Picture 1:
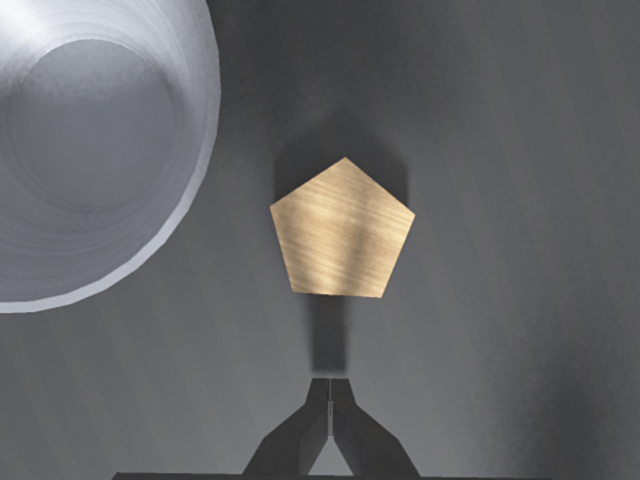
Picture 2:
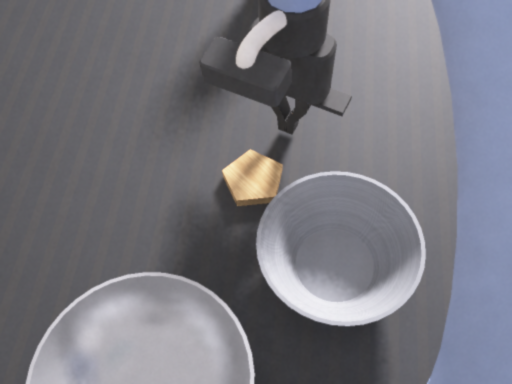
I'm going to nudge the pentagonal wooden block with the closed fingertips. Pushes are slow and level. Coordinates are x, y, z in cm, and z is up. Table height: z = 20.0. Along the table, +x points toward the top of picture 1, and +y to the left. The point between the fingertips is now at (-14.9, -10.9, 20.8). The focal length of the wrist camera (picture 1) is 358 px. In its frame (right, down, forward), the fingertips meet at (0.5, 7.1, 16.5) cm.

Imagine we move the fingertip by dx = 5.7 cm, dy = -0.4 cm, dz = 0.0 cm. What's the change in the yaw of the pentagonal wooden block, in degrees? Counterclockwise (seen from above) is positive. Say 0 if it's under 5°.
0

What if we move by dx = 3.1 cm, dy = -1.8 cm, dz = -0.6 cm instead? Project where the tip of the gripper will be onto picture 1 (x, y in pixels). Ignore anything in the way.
(369, 325)

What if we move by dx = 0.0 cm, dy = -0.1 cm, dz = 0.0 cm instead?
(331, 394)

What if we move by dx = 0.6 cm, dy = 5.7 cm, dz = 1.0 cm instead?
(199, 391)

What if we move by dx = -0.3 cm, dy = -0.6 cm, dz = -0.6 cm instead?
(343, 394)
